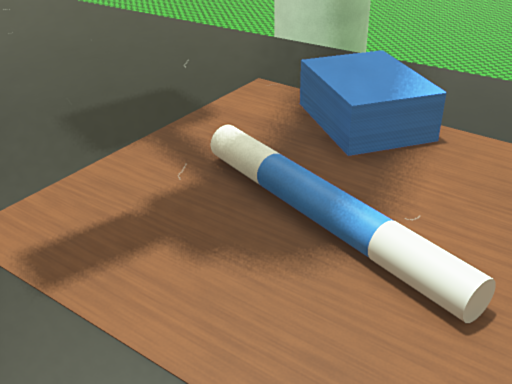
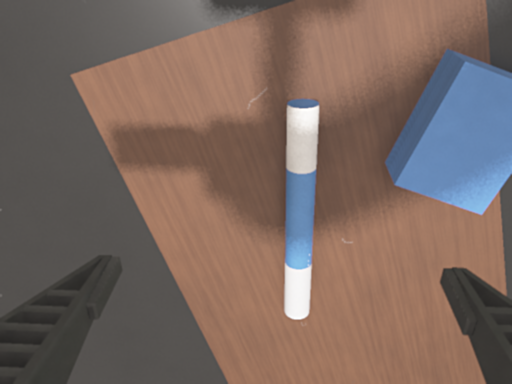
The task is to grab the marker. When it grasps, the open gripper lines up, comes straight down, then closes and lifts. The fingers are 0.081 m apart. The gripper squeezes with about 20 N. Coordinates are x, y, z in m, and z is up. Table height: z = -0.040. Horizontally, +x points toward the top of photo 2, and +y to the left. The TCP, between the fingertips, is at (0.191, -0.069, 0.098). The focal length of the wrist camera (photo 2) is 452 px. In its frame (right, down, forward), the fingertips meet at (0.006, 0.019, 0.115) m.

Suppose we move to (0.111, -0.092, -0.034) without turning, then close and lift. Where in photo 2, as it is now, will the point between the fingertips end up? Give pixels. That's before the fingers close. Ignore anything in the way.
(317, 233)

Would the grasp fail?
No

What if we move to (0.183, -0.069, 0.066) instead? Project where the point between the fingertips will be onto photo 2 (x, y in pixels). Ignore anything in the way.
(279, 222)

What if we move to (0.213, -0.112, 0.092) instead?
(460, 185)

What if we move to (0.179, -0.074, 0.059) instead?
(294, 222)

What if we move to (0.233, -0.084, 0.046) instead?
(332, 54)

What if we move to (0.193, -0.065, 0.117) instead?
(257, 313)

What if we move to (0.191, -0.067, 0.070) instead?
(271, 209)

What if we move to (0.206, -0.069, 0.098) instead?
(279, 216)
